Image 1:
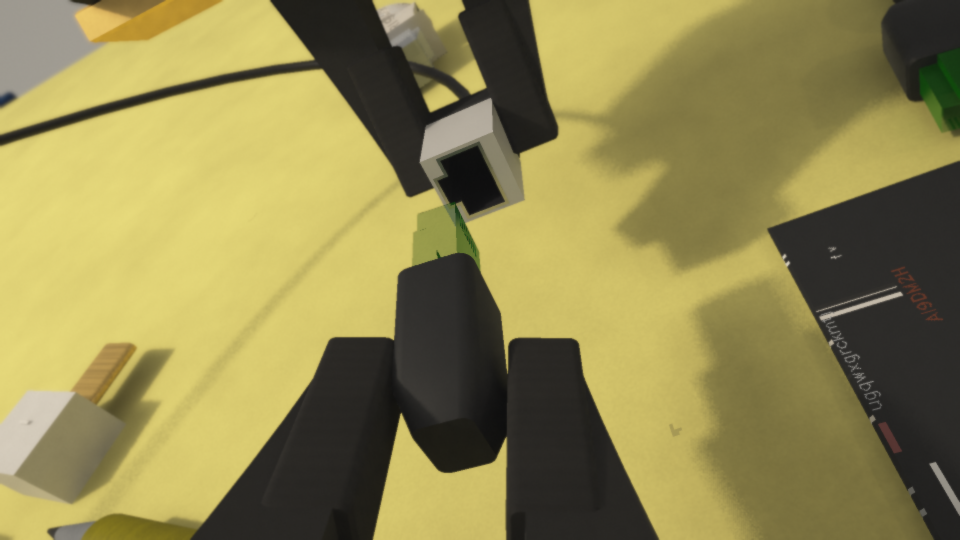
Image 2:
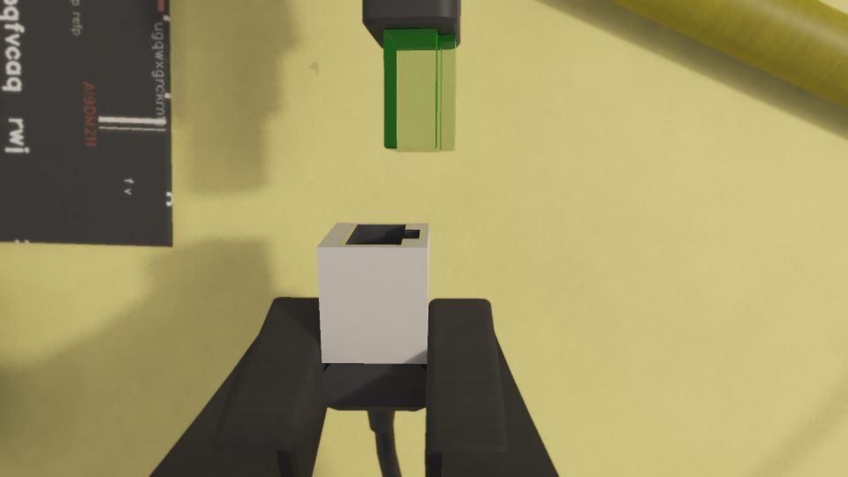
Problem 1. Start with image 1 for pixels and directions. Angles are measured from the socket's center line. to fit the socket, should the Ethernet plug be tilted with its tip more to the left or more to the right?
right
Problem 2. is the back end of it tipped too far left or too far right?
right
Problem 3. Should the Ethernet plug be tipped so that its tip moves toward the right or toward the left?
Its tip should move toward the right.
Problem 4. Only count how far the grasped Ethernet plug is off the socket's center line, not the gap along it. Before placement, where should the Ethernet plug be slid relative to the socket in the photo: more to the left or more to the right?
It should be slid more to the right.
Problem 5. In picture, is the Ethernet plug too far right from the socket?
No
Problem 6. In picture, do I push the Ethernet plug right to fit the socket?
Yes
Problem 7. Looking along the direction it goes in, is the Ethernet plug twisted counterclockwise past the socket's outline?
No.
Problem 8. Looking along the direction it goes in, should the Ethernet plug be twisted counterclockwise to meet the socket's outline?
Yes.
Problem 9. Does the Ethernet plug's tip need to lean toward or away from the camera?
It needs to lean away from the camera.
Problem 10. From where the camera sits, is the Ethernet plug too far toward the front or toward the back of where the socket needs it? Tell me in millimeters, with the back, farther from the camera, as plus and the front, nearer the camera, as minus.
+3.8 mm
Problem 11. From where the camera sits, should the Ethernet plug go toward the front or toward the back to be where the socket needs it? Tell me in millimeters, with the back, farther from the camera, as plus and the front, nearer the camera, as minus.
-3.8 mm
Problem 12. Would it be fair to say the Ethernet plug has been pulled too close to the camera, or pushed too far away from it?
pushed
